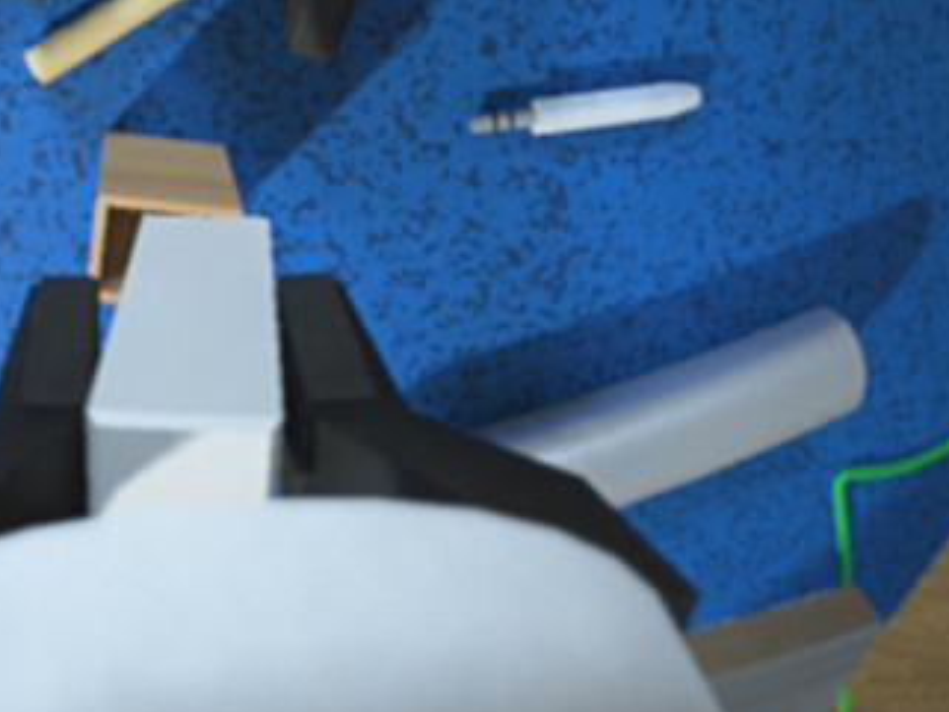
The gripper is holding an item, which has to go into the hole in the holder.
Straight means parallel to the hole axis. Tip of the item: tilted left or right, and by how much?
Right by 5.8°
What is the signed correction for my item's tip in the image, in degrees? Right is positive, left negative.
-5.8°
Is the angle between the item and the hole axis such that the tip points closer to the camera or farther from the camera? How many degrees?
Farther, 1.2°
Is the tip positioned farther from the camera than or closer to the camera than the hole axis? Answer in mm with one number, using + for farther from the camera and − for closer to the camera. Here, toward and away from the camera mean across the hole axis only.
-4.9
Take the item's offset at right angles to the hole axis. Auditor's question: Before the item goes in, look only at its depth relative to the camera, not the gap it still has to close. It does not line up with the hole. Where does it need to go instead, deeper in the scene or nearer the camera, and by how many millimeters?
Deeper in the scene, 4.9 mm
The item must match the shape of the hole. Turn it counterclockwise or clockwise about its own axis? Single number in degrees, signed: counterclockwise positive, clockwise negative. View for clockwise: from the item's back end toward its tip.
-6.7
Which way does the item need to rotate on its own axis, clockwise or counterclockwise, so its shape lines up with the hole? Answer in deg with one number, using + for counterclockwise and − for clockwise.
-6.7
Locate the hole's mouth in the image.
(163, 255)
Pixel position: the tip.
(205, 256)
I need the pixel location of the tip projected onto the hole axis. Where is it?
(165, 291)
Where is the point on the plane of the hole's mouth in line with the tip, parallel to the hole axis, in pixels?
(199, 223)
